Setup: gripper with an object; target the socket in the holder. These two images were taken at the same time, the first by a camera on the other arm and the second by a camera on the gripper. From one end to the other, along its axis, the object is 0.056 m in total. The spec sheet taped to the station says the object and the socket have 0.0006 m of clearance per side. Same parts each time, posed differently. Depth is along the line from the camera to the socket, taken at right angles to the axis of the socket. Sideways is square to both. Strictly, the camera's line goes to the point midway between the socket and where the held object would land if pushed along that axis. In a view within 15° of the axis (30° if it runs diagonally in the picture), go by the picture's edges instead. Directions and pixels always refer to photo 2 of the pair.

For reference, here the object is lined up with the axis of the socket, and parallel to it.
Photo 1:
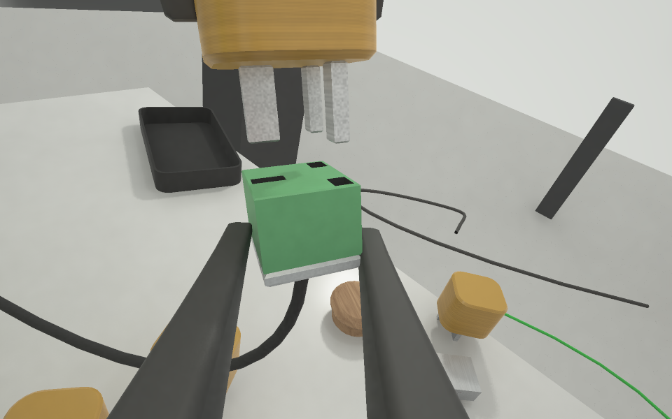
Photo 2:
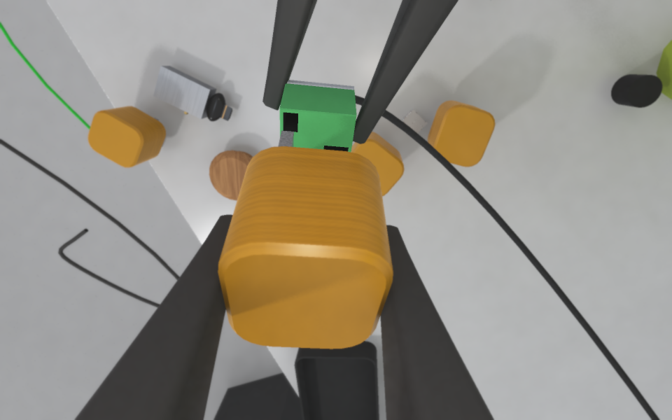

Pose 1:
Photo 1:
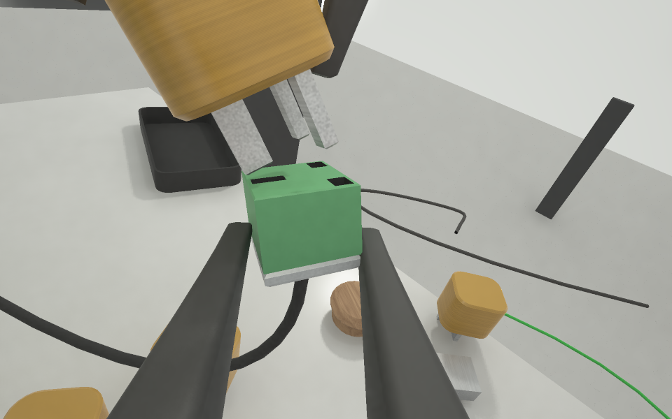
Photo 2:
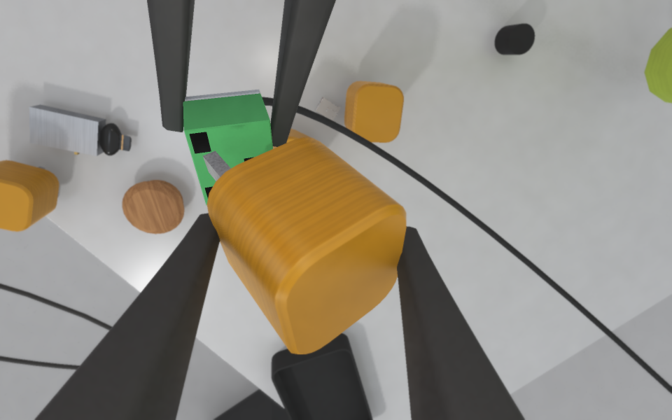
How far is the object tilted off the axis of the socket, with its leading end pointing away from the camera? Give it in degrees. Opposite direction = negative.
-0.3
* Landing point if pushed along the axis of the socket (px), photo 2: (244, 164)
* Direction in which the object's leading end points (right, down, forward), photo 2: [-0.62, -0.56, 0.55]

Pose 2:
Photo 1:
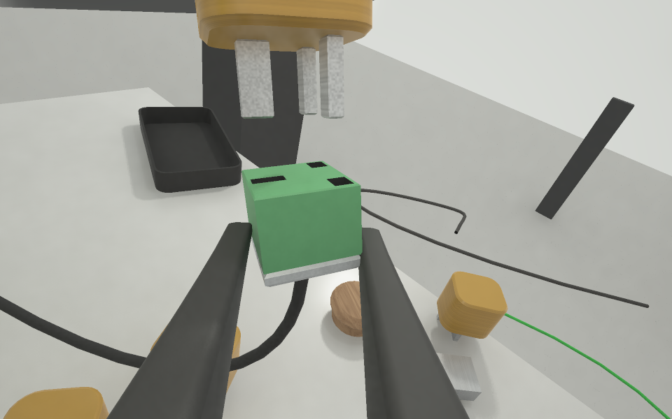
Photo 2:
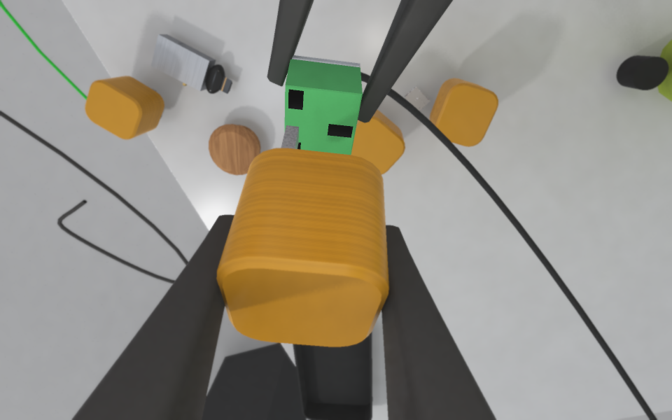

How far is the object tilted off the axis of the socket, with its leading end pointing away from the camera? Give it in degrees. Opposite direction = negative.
-1.6
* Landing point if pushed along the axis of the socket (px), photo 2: (321, 134)
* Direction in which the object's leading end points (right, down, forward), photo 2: [0.04, -0.75, 0.66]

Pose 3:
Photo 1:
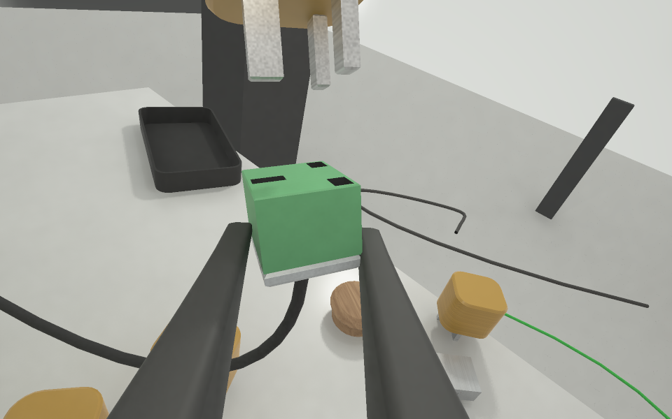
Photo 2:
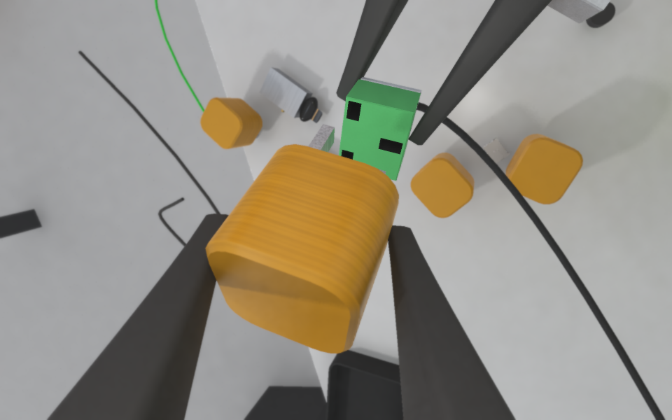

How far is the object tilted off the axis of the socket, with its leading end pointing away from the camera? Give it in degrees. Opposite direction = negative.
-10.0
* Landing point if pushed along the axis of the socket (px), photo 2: (370, 132)
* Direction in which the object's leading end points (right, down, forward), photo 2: [0.34, -0.71, 0.61]

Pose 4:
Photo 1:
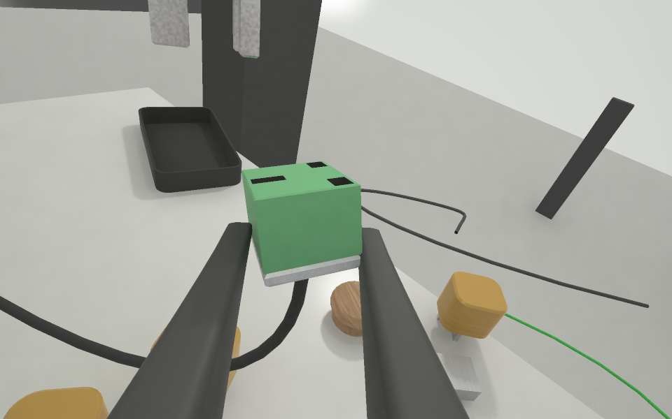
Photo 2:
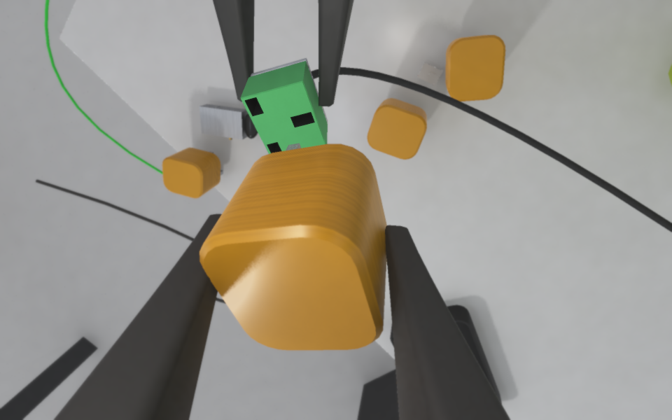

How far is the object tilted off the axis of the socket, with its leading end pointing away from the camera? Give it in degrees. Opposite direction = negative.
4.2
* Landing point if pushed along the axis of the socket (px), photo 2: (331, 125)
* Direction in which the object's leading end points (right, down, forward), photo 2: [0.14, -0.61, 0.78]
